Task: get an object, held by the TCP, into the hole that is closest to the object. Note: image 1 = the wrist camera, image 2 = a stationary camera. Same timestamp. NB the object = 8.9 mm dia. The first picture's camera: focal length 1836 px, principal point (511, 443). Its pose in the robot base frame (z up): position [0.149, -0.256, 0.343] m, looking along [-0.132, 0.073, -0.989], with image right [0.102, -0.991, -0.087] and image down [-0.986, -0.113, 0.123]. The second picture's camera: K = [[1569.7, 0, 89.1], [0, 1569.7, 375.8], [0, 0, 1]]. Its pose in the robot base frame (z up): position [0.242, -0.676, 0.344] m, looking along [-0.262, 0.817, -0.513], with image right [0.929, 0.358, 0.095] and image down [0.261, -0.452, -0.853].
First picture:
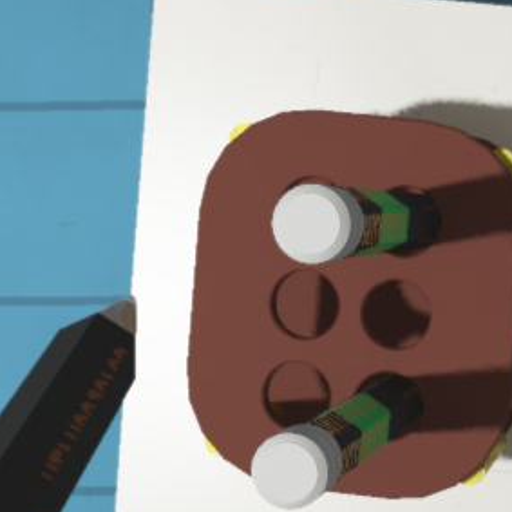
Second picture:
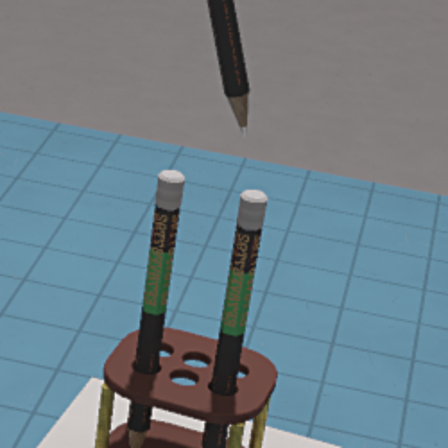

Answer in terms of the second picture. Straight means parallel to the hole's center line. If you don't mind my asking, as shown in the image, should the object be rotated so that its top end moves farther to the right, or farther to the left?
Its top end should move 18.1° farther to the right.

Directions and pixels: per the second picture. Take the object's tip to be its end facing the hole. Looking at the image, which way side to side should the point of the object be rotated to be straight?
Left

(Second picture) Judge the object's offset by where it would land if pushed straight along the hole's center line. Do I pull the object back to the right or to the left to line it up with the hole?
left

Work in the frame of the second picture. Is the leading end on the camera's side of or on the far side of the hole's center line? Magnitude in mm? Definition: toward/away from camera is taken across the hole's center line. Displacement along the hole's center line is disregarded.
far side, 1 mm
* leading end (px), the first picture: (132, 299)
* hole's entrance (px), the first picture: (304, 304)
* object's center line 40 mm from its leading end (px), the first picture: (31, 460)
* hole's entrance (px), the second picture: (196, 358)
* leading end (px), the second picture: (245, 136)
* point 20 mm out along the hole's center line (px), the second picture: (204, 309)
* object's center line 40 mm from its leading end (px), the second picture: (223, 20)
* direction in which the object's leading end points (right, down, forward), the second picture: [0.22, 0.85, 0.48]
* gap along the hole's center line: 86 mm
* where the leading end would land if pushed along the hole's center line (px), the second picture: (210, 359)
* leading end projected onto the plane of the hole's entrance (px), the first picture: (295, 273)

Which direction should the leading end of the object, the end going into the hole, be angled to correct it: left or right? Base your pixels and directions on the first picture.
right

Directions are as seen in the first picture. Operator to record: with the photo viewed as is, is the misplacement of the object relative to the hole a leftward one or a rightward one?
Leftward

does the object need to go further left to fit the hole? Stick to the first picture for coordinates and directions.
no

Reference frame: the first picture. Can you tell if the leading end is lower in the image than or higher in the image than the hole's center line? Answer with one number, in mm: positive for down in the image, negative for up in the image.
-5

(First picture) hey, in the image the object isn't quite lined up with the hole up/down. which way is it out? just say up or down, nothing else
up
